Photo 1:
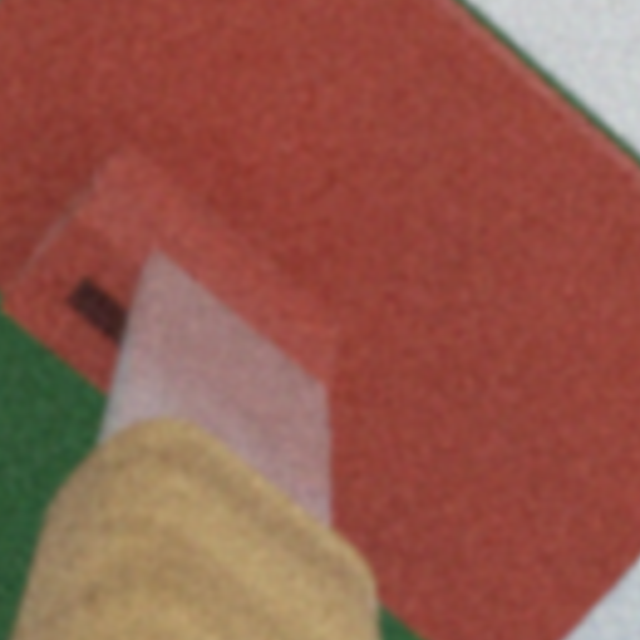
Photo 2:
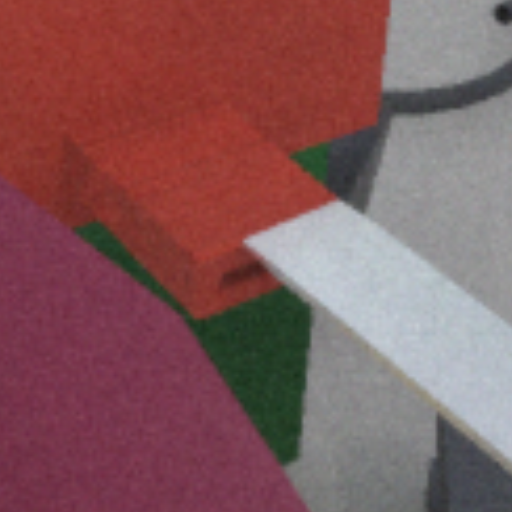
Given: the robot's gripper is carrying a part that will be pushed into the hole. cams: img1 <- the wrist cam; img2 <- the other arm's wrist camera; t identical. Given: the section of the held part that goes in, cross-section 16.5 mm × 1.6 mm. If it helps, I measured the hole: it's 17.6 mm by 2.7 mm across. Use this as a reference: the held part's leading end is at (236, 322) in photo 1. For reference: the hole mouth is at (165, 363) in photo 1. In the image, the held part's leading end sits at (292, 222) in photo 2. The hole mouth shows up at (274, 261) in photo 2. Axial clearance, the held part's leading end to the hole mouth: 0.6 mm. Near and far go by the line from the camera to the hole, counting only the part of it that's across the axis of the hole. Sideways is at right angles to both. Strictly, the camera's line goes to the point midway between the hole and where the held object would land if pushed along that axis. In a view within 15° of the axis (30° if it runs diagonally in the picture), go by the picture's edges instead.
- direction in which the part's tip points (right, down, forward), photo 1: [-0.13, -0.31, 0.94]
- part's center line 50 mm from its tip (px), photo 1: (216, 527)
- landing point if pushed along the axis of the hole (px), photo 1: (237, 321)
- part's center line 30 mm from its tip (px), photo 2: (445, 343)
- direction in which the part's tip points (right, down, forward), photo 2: [-0.67, -0.39, 0.63]
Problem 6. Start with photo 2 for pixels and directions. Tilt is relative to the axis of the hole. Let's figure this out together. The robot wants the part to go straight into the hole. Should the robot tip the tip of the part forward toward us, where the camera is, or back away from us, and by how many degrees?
Back away from us, 2 degrees.
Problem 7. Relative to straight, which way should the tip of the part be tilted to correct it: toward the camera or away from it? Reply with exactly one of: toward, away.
away
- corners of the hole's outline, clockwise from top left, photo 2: (219, 275), (328, 233), (326, 249), (218, 292)
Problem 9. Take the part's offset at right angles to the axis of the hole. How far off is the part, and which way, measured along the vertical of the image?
5 mm toward the top
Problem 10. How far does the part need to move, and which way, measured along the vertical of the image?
5 mm toward the bottom
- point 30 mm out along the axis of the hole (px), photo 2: (415, 391)
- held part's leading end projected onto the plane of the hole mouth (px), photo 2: (289, 219)
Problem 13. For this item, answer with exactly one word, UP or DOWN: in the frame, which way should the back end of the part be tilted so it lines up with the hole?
DOWN
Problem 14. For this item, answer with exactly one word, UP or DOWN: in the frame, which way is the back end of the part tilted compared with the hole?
UP
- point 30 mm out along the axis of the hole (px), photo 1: (125, 466)
